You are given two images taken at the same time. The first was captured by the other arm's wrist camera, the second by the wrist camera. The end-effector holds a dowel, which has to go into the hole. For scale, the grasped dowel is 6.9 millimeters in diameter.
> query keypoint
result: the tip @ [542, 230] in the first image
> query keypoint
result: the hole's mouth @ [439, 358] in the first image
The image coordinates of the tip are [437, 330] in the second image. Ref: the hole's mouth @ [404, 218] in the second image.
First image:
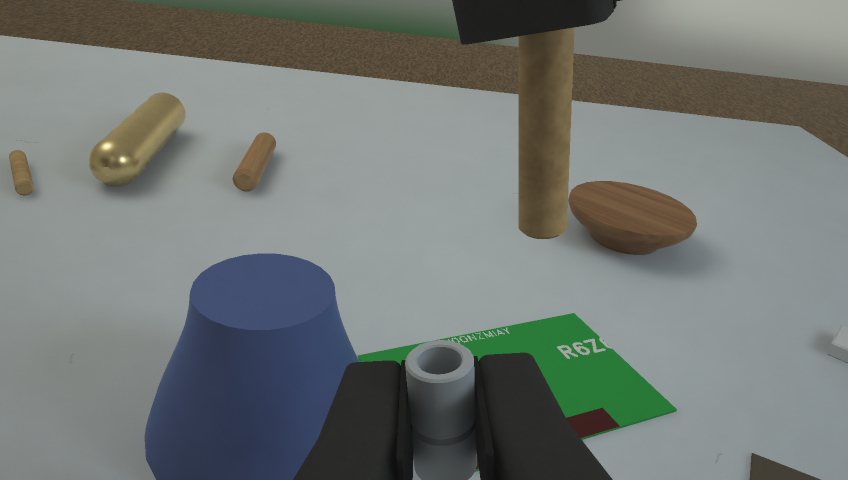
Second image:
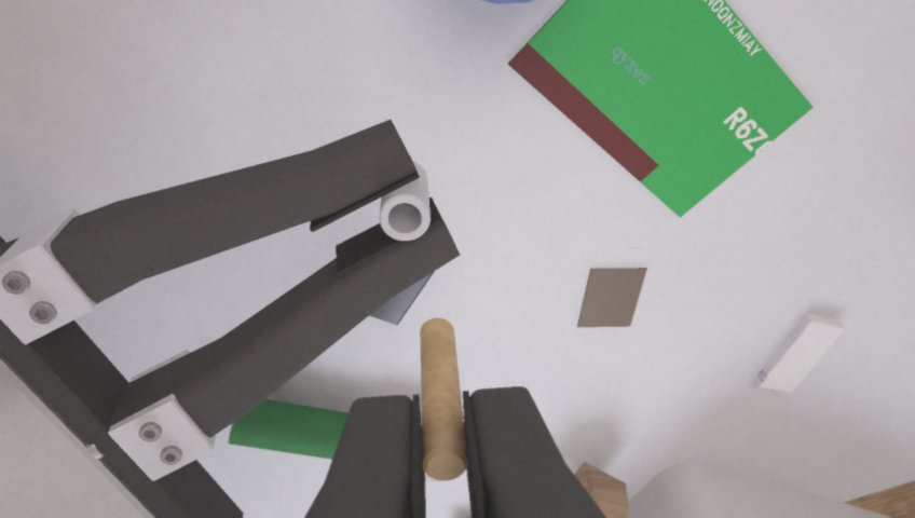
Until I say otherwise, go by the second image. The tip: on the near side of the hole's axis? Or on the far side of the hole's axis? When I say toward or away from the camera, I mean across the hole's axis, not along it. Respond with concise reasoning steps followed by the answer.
The second image: tip at [437, 330], hole at [404, 218]
The first image: tip at [542, 230], hole at [439, 358]
Let g be the gap along the axis, d the offset away from the second image's camera, and s the offset to the right in the second image
s ≈ 6.0 mm
In the second image it looks 22.3 mm out along the axis: 0.41 g + 0.91 d - 0.04 s = 22.3
In the first image it looks 17.4 mm out along the axis: 0.8 g - 0.25 d + 0.55 s = 17.4
Solving: g = 22.2 mm, d = 14.8 mm
=> far side

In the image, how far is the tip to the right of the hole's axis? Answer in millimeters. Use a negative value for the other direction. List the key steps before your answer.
Tip at [437, 330], hole at [404, 218]
Gap along the axis ≈ 22.2 mm
Pushed straight in, it lands at [433, 277]
Its miss has a component of 26.9 px right
Scale that way ≈ 4.48 px/mm
Offset = 26.9 / 4.48 = 6.0 mm
=> 6.0

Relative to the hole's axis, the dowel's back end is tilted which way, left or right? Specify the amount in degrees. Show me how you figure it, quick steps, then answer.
Tip at [437, 330]
30 mm back along its center line: [443, 431]
If it were straight, that would be at [443, 432]
The difference has a component of 0.4 px left
At about 6.16 px/mm, that's 0.4 / 6.16 = 0.1 mm
Its back end leans asin(0.1 / 30) = 0° that way
=> 0 degrees
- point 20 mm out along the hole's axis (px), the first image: [432, 248]
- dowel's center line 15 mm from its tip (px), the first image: [544, 129]
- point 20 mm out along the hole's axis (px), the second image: [404, 261]
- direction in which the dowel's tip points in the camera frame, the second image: [-0.07, -0.46, 0.89]
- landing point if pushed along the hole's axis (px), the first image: [539, 355]
